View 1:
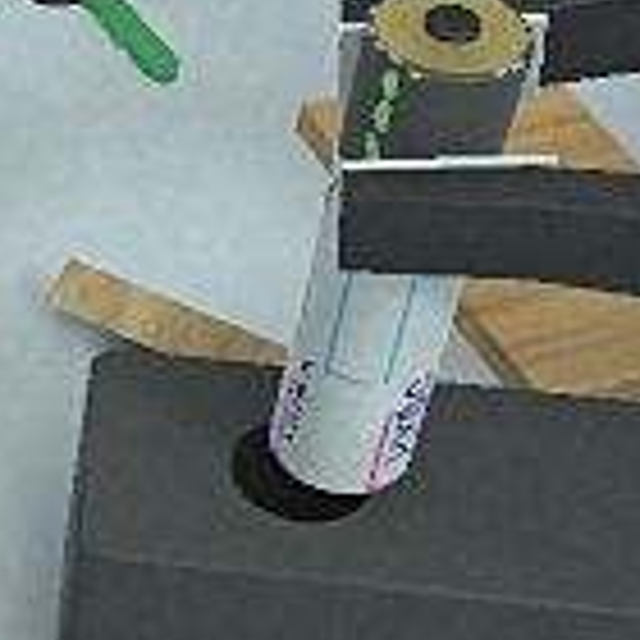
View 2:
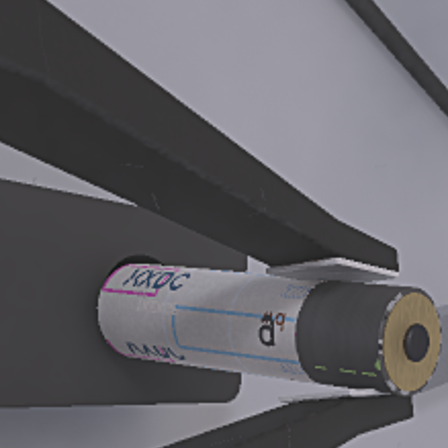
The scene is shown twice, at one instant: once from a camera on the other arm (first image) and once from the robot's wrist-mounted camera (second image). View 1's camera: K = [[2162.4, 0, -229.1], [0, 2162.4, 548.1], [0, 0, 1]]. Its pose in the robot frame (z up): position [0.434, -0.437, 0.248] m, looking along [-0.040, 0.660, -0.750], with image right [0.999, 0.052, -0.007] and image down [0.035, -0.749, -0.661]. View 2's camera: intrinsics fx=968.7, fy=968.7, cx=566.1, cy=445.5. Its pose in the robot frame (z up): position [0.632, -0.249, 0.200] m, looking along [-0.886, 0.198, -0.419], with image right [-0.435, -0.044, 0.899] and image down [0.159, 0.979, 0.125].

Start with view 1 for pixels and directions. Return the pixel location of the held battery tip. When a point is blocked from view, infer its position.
(339, 445)
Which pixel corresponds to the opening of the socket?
(301, 470)
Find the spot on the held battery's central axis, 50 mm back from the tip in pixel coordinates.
(421, 139)
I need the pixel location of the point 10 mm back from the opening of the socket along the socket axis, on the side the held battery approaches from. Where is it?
(314, 417)
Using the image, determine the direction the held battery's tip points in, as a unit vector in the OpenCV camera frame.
[0.00, 0.67, 0.74]
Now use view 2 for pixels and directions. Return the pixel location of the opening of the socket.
(142, 302)
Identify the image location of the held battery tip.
(136, 310)
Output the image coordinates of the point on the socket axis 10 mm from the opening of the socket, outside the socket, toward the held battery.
(178, 305)
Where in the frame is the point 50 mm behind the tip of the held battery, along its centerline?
(341, 334)
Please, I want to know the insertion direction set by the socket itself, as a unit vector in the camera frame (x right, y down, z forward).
[-0.90, -0.13, 0.42]
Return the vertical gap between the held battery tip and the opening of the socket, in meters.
0.004 m
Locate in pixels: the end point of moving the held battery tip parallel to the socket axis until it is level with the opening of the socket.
(123, 309)
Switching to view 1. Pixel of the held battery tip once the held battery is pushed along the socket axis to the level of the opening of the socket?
(334, 464)
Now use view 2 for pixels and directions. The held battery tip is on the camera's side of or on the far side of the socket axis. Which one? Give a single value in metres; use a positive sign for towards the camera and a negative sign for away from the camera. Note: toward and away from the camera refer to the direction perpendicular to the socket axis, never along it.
0.004
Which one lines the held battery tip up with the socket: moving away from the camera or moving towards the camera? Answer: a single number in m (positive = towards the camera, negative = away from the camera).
-0.004
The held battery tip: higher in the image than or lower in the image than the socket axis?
Lower
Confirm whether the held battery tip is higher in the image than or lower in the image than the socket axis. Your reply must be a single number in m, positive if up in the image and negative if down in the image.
-0.002
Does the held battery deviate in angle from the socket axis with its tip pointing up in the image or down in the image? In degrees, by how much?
Up, 1 degree
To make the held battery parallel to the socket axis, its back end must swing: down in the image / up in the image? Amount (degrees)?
Up, 1 degree
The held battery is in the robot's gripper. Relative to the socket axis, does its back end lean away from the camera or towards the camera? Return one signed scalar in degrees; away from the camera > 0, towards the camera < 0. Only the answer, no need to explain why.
0
